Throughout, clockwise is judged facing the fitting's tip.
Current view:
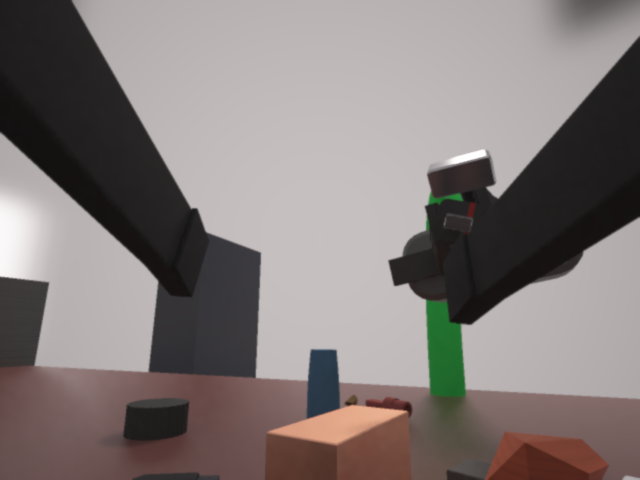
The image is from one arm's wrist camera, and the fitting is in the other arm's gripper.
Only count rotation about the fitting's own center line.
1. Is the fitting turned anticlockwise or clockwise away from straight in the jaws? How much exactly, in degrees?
29.1° clockwise
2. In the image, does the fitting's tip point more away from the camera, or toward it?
Toward
